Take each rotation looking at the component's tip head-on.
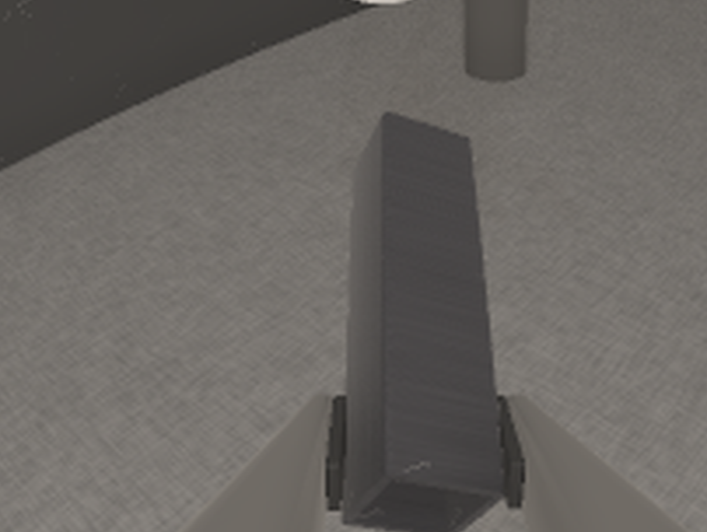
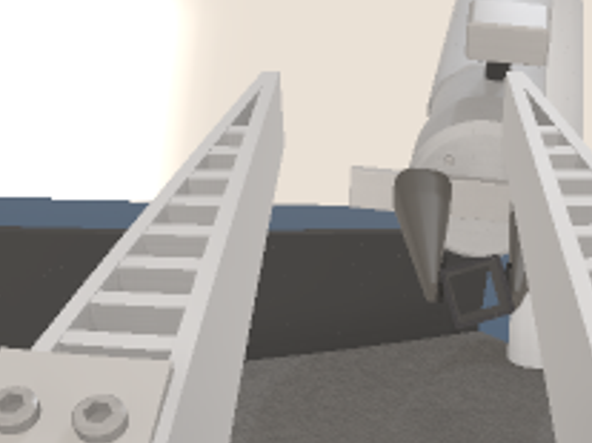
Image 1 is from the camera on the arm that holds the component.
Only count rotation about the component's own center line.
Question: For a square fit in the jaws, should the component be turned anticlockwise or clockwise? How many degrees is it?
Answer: 22° clockwise

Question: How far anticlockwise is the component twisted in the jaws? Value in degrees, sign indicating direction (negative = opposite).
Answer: 22
